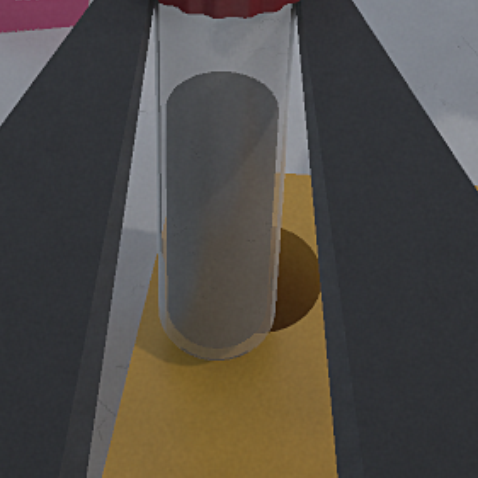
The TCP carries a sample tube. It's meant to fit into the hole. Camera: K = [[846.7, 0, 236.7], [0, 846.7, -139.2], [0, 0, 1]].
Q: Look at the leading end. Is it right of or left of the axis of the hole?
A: left
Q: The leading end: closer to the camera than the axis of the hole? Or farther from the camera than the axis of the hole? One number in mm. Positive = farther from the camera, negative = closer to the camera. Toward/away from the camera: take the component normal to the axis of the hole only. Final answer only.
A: -9.3
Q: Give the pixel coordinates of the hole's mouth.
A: [259, 275]
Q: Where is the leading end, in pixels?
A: [217, 309]
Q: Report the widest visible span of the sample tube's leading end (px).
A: 104
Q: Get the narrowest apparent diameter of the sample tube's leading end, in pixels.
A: 94
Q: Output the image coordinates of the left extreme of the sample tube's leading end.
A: [164, 310]
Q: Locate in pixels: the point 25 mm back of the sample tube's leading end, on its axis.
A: [219, 199]
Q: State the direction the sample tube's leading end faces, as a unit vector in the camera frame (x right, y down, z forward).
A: [-0.03, 0.91, 0.42]
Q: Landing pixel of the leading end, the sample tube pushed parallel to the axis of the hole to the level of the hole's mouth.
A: [218, 325]
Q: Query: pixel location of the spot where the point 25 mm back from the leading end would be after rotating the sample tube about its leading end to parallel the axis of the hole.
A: [209, 199]
